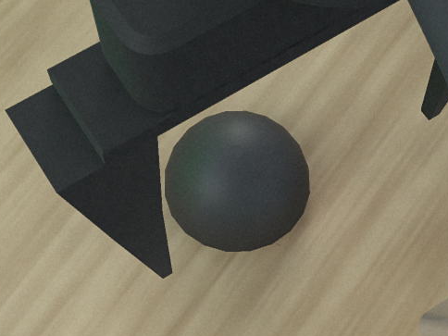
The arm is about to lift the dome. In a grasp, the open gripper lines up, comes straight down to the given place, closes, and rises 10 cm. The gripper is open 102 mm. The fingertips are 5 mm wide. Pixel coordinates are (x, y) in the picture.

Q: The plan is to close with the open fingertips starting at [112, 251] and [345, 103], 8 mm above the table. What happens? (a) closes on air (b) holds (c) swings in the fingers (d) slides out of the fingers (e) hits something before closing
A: b
